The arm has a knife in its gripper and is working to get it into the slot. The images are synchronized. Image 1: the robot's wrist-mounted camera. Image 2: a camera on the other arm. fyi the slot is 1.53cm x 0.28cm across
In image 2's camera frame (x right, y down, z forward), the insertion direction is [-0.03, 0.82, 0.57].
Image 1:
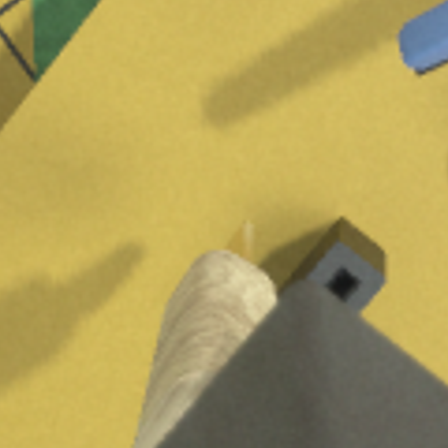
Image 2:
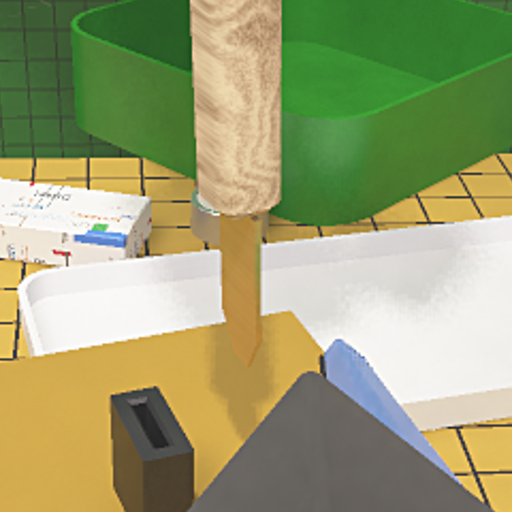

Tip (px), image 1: [225, 250]
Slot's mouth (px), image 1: [317, 314]
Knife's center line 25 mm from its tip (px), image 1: [221, 288]
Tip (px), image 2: [242, 359]
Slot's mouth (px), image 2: [150, 422]
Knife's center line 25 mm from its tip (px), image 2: [240, 245]
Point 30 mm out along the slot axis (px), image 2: [148, 286]
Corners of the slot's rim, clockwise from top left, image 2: [131, 401], [145, 399], [170, 443], [156, 446]
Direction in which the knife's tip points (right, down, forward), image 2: [0.01, 0.80, 0.60]
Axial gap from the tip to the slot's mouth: 11.1 mm
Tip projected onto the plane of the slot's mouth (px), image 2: [240, 406]
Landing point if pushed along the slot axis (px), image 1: [230, 237]
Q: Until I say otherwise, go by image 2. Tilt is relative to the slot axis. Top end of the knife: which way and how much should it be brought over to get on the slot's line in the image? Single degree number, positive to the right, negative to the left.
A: 3°
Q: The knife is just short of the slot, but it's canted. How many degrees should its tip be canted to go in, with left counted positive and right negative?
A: +3°
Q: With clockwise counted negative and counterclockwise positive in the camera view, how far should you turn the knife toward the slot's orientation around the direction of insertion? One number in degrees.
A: -6°
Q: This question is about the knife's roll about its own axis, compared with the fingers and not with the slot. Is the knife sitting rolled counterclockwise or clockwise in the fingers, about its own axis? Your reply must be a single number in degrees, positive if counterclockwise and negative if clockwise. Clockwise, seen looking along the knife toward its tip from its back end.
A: +6
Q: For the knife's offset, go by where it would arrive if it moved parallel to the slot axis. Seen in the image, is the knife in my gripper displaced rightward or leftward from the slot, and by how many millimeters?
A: Rightward, 17.4 mm
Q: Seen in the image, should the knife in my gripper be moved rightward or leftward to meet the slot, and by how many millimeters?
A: Leftward, 17.4 mm
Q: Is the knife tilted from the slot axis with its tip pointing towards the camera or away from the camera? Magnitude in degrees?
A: 2 degrees away
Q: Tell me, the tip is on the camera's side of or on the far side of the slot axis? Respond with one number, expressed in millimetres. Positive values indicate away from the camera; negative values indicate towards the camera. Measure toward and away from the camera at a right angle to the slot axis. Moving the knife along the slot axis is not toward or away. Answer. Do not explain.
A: +5.4
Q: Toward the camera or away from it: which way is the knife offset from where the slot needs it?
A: Away
